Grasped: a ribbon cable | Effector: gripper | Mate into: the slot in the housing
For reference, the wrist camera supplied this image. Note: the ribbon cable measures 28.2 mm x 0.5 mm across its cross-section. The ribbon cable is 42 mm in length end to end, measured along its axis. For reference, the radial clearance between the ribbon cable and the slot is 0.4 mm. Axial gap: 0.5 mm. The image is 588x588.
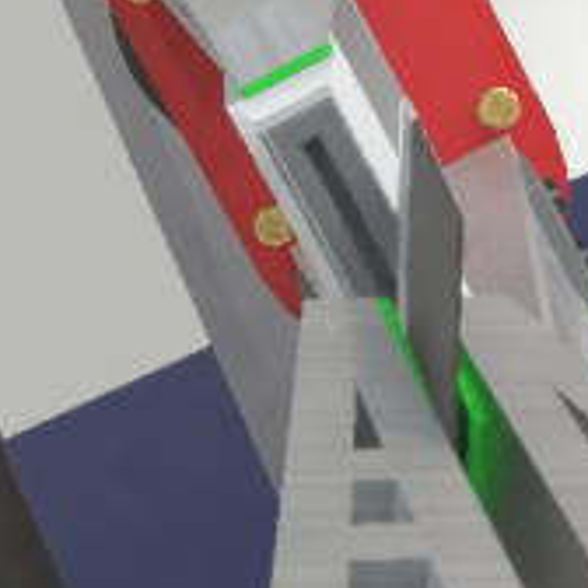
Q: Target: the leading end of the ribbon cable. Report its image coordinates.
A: (398, 303)

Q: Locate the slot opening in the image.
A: (410, 327)

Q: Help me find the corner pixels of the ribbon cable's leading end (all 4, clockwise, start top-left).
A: (399, 106), (407, 106), (397, 493), (390, 493)

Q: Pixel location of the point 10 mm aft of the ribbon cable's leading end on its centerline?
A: (408, 339)

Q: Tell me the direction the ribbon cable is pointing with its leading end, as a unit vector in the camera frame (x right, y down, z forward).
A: [0.09, -0.22, 0.97]

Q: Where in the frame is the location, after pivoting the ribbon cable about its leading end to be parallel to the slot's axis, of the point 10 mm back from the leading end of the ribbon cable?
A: (412, 343)

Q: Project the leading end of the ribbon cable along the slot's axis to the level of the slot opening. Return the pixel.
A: (398, 301)

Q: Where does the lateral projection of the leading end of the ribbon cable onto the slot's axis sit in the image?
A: (410, 329)

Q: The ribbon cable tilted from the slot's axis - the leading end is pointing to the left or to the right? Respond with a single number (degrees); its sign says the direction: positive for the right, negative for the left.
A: 1

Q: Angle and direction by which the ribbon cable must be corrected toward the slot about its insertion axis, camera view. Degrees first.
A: 29° counterclockwise

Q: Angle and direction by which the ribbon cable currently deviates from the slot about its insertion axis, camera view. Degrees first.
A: 29° clockwise

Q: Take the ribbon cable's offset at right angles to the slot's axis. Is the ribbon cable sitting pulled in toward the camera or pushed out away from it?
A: Pulled in toward the camera, 2.0 mm.

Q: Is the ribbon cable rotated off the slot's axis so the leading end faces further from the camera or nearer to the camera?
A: further
